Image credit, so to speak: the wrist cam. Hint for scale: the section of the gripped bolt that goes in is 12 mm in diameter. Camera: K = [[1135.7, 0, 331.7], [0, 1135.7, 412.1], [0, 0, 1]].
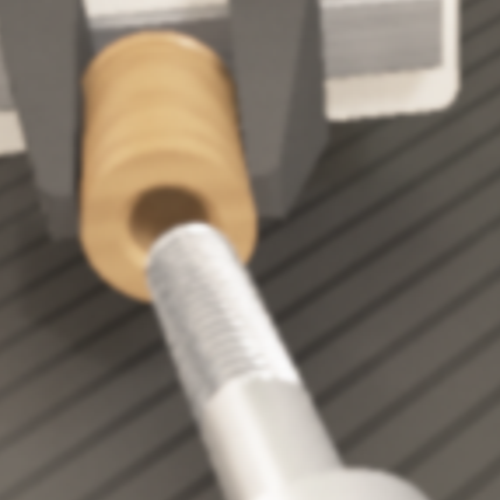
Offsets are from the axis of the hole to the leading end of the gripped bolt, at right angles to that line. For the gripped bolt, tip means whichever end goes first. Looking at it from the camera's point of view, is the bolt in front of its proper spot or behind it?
front
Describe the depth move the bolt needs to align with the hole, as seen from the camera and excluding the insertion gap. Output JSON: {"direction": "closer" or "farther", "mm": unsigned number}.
{"direction": "farther", "mm": 10.3}
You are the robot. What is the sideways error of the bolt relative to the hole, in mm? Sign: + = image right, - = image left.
+2.4 mm
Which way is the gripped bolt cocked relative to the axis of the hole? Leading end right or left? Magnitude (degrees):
left, 9°
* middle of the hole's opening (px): (169, 229)
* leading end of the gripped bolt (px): (190, 265)
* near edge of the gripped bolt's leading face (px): (186, 225)
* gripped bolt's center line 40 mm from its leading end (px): (275, 462)
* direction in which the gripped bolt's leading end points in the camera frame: [-0.30, -0.59, 0.75]
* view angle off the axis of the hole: 30°
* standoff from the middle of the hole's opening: 0.0271 m
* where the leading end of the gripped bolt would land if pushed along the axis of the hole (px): (180, 166)
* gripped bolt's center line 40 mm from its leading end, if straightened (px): (212, 478)
